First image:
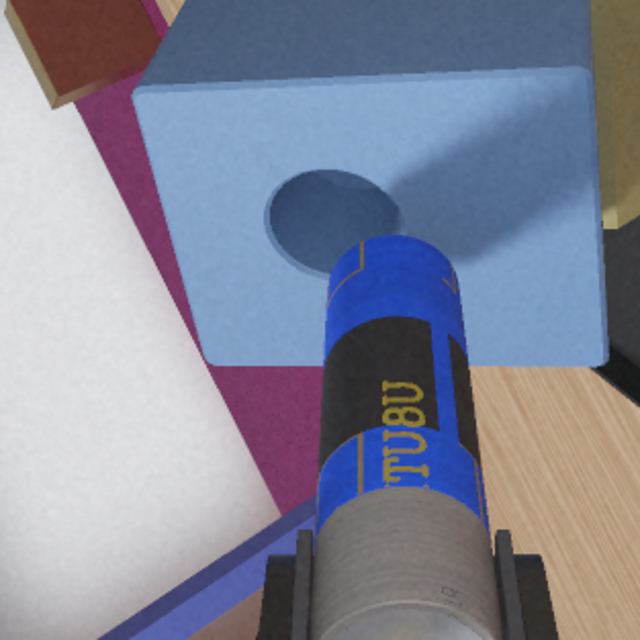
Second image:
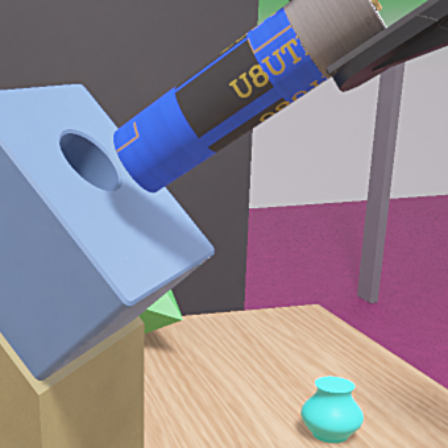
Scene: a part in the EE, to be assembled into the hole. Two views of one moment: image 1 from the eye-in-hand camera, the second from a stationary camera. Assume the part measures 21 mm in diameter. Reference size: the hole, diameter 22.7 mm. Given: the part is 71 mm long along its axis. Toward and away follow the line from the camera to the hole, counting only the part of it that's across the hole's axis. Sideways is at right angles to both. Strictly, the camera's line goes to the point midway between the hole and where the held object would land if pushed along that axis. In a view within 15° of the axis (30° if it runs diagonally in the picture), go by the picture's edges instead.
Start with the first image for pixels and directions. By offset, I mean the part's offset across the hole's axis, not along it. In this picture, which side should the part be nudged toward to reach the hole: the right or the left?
It should be nudged toward the left.
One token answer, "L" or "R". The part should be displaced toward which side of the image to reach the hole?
L
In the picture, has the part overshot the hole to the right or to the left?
It has overshot to the right.
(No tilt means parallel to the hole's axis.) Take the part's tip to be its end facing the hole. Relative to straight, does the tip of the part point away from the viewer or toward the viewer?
away
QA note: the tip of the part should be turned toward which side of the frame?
Right
